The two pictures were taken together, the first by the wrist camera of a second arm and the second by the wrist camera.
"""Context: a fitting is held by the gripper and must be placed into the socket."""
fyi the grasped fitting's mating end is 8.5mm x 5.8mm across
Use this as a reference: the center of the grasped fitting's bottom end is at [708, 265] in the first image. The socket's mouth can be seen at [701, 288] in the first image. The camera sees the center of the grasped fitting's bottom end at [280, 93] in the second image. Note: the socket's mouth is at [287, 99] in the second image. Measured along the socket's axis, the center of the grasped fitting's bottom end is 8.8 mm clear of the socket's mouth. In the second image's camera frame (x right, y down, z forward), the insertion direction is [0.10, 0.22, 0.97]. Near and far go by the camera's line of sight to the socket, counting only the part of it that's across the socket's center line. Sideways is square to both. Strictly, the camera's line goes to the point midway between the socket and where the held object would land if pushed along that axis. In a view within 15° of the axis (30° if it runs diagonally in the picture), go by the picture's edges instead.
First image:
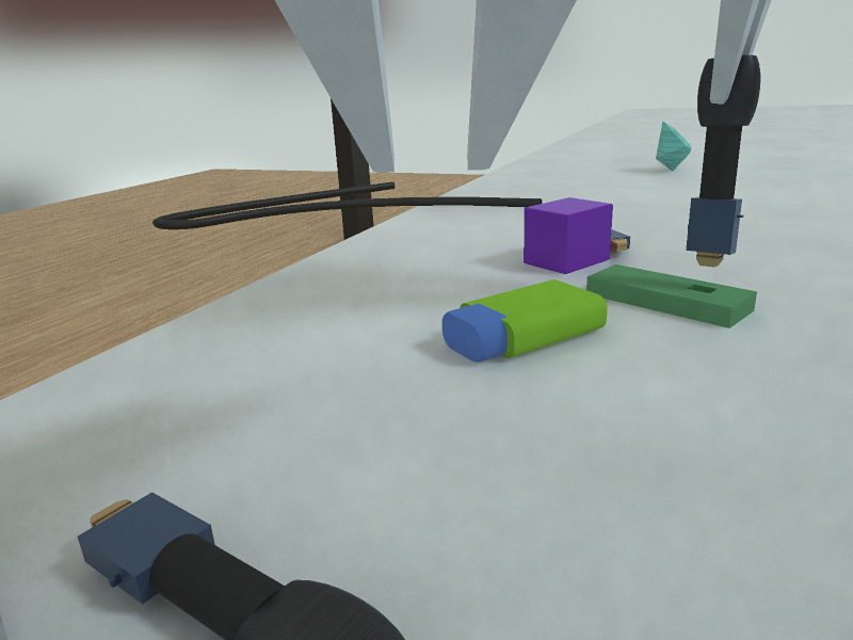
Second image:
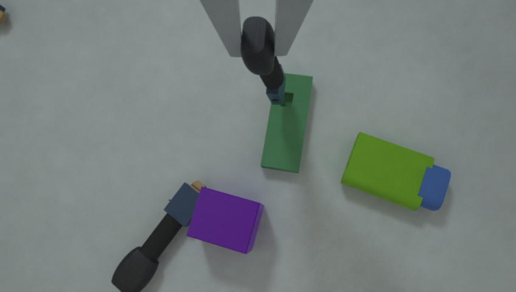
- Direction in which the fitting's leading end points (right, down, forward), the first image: [0.01, 0.96, 0.27]
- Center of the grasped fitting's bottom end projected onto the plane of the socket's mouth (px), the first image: [706, 286]
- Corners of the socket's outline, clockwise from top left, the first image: [686, 288], [693, 284], [717, 289], [710, 293]
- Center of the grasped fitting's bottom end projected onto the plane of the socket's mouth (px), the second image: [280, 98]
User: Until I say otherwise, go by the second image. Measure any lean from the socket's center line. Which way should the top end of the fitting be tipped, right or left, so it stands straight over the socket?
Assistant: It should be tipped right.
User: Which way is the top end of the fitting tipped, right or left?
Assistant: It's tipped left.
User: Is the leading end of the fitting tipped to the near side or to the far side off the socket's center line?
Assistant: Far side
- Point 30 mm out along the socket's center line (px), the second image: [286, 81]
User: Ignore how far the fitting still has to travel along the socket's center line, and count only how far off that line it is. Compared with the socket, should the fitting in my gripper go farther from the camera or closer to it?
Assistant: It should go closer to the camera.
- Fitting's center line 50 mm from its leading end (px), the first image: [723, 136]
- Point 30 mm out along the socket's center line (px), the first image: [710, 215]
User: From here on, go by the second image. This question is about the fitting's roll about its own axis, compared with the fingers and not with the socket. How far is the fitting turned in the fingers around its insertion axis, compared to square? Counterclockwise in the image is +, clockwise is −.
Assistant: -7°
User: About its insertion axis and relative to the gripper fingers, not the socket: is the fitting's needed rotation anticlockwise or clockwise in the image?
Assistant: anticlockwise
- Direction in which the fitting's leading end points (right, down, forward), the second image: [0.21, 0.18, 0.96]
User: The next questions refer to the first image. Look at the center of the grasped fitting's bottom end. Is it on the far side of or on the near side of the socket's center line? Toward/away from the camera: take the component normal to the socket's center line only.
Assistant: Far side
